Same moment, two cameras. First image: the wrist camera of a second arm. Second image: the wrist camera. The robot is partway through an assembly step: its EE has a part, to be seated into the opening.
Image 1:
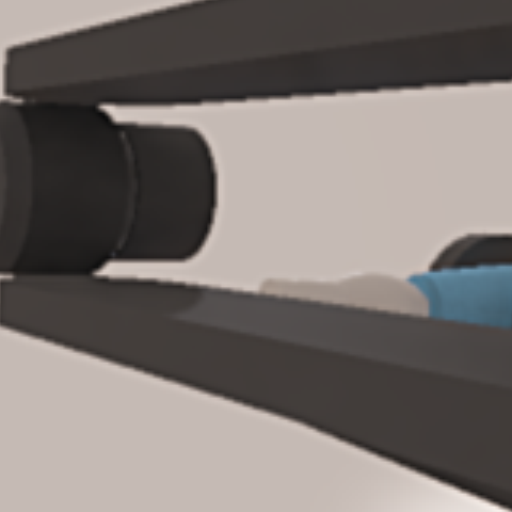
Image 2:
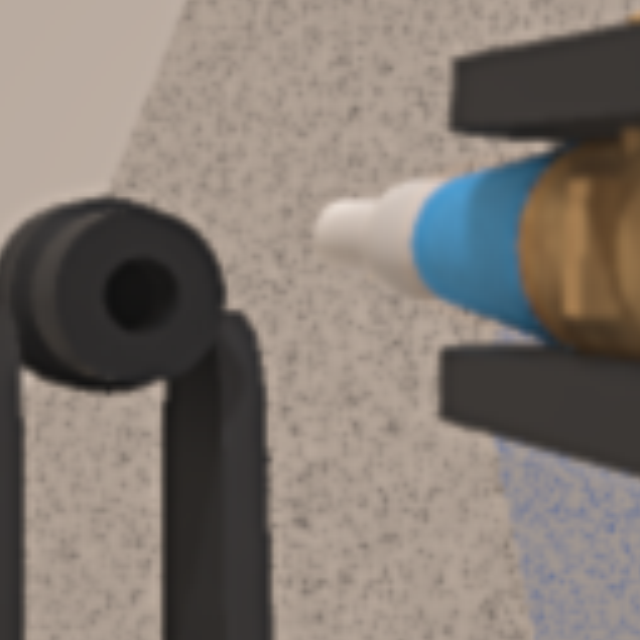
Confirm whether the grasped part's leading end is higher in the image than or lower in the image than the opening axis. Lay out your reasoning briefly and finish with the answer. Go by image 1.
Tip at [268, 301], opening at [181, 193]
Gap along the axis ≈ 15.9 mm
Pushed straight in, it lands at [154, 302]
Its miss has a component of 109.1 px down in the image
Scale that way ≈ 8.76 px/mm
Offset = 109.1 / 8.76 = 12.5 mm
Answer: lower
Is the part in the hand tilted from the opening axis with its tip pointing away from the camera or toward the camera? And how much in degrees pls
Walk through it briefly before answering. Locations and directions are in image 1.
Tip at [268, 301]
30 mm back along its center line: [465, 311]
If it were straight, that would be at [459, 300]
The difference has a component of 6.9 px toward the camera
At about 5.59 px/mm, that's 6.9 / 5.59 = 1.2 mm
Its back end leans asin(1.2 / 30) = 2° that way, so its tip points away from the camera
Answer: away, 2°
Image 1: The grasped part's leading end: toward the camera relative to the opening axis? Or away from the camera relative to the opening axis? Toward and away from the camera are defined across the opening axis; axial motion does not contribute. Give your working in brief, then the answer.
Image 1: tip at [268, 301], opening at [181, 193]
Image 2: tip at [345, 236], opening at [142, 295]
Let g be the gap along the axis, d the offset away from image 1's camera, and s the offset downward in image 1
s ≈ 12.5 mm
In image 1 it looks 11.1 mm out along the axis: 0.86 g - 0.51 d + 0.03 s = 11.1
In image 2 it looks -4.9 mm across the axis (down is positive): -1.0 d + 0.08 s = -4.9
Solving: g = 16.0 mm, d = 5.9 mm
Answer: away
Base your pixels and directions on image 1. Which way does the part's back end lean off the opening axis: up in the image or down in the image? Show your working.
Tip at [268, 301]
30 mm back along its center line: [465, 311]
If it were straight, that would be at [459, 300]
The difference has a component of 10.6 px down in the image
At about 7.6 px/mm, that's 10.6 / 7.6 = 1.4 mm
Its back end leans asin(1.4 / 30) = 3° that way, so its tip points up in the image
Answer: down
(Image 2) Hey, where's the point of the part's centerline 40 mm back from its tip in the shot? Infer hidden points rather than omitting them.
[599, 247]
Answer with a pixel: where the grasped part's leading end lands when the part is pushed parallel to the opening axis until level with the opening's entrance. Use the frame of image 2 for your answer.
[282, 241]
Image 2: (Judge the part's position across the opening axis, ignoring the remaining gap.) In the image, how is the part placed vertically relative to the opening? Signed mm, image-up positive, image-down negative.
+4.2 mm
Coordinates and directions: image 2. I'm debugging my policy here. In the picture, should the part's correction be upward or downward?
Downward
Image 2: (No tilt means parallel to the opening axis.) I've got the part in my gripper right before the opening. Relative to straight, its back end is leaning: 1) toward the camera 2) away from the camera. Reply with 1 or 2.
2
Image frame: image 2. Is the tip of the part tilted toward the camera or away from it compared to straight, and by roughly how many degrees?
Toward the camera, 2°
